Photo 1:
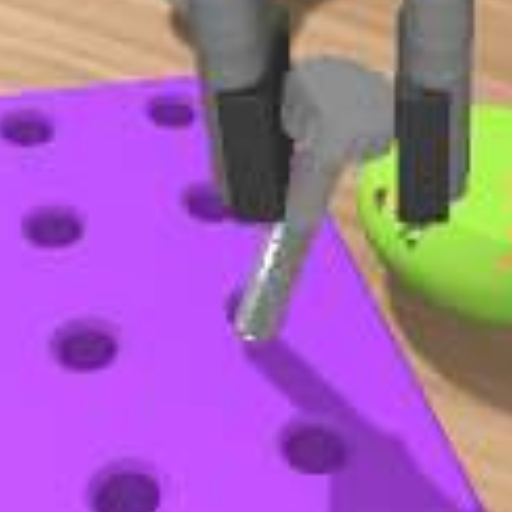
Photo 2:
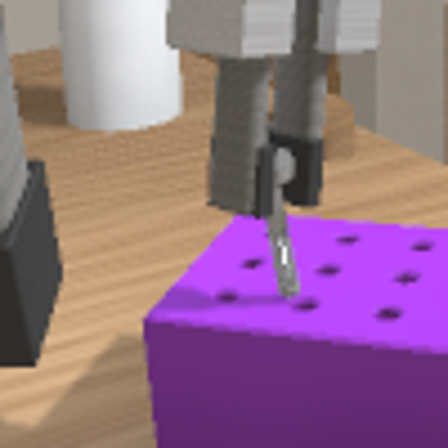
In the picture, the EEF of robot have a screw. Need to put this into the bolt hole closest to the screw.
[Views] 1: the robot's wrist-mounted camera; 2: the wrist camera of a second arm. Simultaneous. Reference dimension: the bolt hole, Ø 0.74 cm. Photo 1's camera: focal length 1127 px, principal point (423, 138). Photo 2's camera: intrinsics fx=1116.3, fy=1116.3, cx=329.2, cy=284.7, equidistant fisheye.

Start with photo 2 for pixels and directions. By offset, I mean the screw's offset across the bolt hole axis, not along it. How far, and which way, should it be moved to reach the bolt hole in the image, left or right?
3.5 mm right
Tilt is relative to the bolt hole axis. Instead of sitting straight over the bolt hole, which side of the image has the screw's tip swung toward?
Right
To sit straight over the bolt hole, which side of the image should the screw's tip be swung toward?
Left
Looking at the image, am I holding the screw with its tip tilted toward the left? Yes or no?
No
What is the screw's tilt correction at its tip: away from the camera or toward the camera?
The tip needs 7° toward the camera.
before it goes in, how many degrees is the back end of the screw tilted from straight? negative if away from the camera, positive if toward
+7°
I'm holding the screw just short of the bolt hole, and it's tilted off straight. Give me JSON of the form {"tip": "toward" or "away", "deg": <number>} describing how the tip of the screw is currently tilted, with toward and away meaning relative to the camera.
{"tip": "away", "deg": 7}
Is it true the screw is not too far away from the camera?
No
